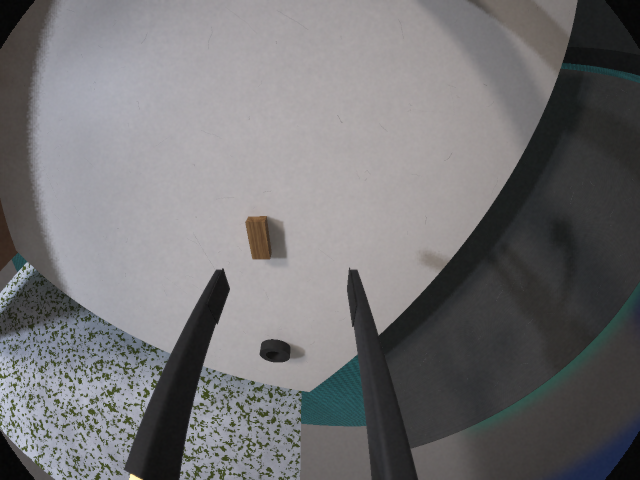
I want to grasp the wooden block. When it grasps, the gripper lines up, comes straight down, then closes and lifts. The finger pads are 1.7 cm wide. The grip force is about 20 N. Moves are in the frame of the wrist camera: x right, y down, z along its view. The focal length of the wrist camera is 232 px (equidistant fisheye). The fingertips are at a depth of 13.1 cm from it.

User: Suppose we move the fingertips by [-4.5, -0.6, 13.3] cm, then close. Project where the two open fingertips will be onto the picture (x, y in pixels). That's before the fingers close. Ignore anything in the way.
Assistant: [235, 254] and [295, 254]

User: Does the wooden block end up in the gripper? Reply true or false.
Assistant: true
